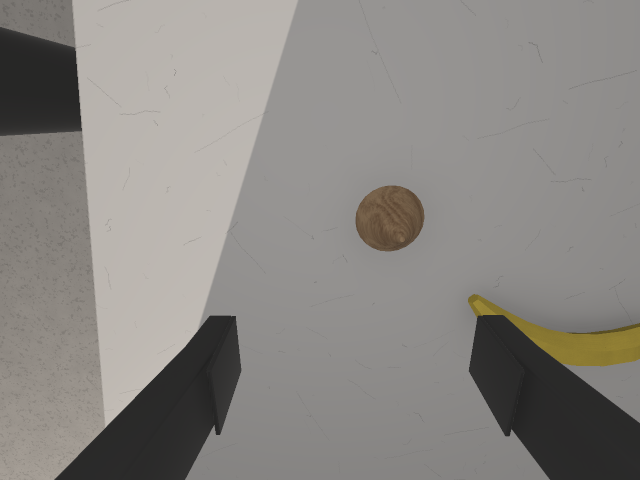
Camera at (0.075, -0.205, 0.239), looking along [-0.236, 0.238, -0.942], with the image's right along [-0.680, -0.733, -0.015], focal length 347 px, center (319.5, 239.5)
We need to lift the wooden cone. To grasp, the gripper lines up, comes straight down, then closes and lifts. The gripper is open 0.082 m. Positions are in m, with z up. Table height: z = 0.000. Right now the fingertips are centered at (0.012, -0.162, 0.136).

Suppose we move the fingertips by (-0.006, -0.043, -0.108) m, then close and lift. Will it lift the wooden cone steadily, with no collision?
No.

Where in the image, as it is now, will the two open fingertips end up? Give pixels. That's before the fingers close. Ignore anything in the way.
(334, 202) and (466, 201)
